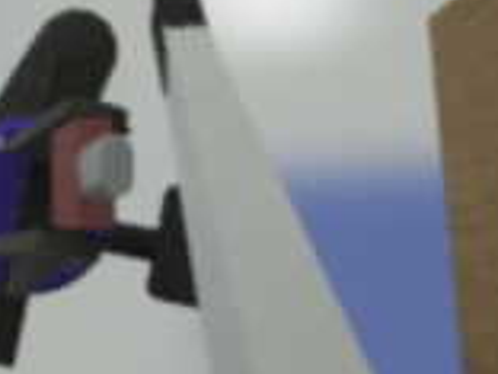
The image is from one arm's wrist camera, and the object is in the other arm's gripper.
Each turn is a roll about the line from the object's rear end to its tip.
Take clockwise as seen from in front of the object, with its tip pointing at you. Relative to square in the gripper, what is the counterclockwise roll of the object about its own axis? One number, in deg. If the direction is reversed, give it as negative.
13
